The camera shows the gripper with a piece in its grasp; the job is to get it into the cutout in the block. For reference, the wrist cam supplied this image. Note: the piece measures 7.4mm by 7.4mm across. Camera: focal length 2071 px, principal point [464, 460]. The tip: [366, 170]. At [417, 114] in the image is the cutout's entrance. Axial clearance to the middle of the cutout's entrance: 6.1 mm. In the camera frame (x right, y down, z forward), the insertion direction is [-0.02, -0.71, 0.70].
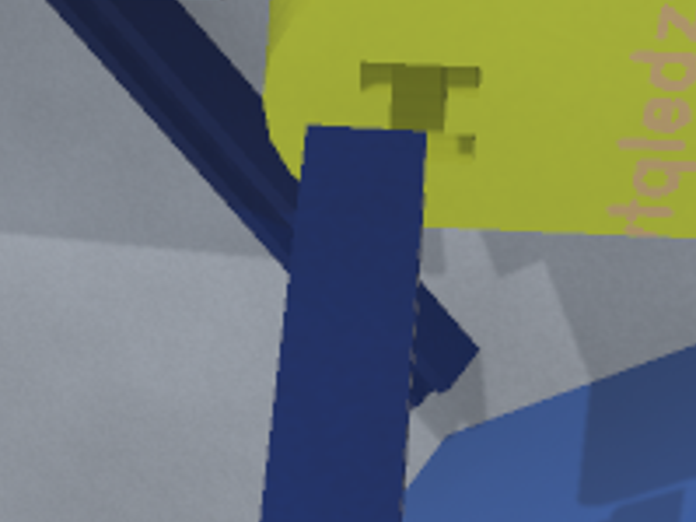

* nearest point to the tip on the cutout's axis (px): [418, 172]
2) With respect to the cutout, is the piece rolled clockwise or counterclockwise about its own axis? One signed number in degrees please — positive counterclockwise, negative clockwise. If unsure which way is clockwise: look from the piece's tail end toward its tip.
2
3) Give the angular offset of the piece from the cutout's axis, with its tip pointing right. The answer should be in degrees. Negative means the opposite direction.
3
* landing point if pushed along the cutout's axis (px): [367, 112]
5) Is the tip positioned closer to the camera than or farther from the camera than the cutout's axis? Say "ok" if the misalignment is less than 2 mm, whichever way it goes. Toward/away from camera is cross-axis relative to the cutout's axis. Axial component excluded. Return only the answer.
ok
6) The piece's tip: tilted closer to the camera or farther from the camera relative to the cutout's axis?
closer
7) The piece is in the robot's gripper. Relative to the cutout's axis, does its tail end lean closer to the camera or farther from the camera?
farther
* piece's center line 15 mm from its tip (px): [349, 356]
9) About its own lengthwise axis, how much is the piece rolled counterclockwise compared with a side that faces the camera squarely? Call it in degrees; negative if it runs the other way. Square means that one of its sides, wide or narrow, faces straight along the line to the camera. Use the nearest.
4
